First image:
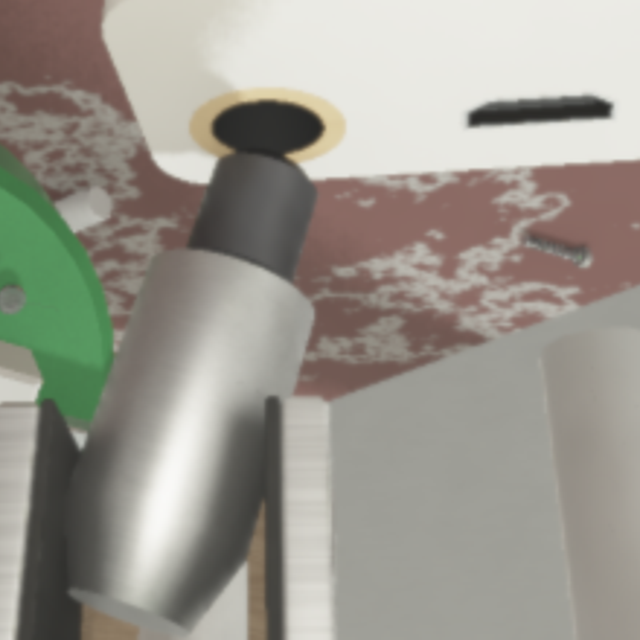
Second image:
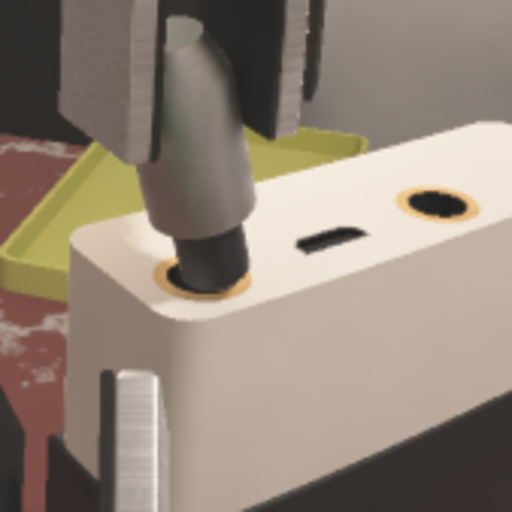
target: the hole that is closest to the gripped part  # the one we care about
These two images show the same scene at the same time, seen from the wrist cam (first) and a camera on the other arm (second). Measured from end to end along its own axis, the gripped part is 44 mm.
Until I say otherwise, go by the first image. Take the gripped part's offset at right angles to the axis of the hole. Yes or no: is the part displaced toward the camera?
No
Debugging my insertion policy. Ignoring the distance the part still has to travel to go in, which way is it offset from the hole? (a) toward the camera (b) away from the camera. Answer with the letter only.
b
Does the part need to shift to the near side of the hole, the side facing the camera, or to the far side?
near
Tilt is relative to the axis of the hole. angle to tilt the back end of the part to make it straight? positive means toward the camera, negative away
+2°
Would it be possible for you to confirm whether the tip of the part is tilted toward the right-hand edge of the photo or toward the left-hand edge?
It is tilted toward the right-hand edge.
